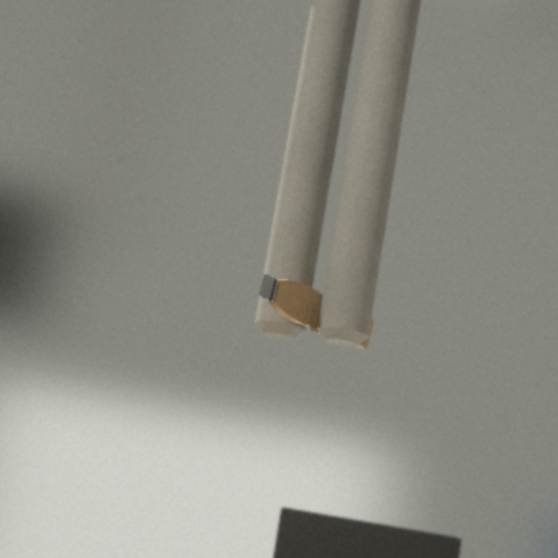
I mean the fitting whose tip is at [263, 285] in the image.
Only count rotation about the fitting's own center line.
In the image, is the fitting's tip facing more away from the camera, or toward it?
Toward
